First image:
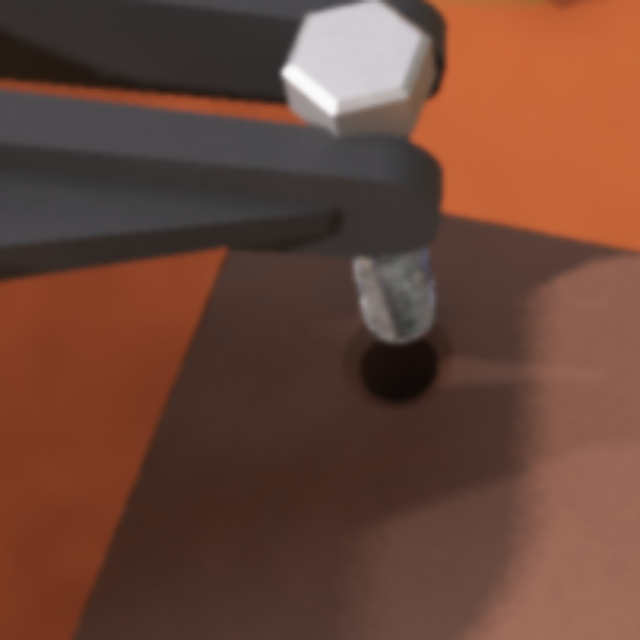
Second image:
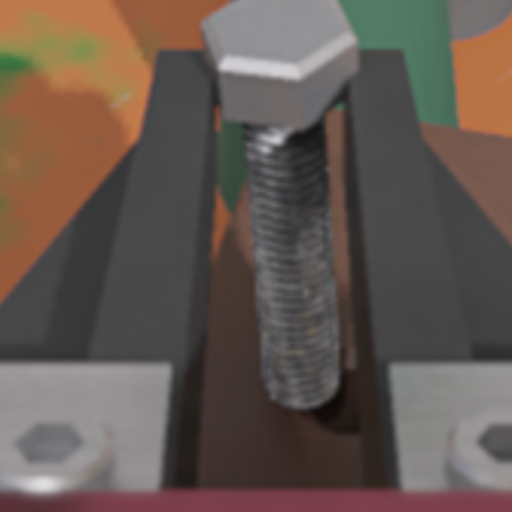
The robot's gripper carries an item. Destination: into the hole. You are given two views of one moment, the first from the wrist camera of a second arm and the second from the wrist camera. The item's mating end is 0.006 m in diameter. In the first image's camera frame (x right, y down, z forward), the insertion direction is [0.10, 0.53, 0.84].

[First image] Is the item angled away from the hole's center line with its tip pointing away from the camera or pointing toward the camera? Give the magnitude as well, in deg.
toward, 1°
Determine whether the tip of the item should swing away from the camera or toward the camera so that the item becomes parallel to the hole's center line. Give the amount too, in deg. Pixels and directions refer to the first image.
away, 1°
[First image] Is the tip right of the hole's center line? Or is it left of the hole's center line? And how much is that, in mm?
right, 1.0 mm
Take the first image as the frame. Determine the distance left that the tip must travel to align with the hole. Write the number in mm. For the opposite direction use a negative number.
1.0
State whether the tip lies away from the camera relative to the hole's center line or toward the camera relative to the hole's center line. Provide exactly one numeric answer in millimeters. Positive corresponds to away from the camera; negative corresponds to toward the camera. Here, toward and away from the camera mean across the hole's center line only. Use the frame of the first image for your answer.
3.6
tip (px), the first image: [400, 313]
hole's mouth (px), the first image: [397, 359]
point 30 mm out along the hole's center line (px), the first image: [351, 153]
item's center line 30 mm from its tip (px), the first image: [363, 92]
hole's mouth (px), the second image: [349, 390]
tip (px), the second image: [302, 381]
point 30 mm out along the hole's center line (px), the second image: [351, 98]
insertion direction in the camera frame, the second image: [0.02, 0.77, 0.64]
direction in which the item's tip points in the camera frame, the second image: [0.05, 0.78, 0.62]
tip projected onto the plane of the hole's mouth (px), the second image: [302, 389]
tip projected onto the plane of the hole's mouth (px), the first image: [401, 319]
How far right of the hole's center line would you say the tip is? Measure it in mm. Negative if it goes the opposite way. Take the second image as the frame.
-3.8
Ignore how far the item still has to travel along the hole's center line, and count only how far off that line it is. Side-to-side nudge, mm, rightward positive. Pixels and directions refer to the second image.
3.8 mm
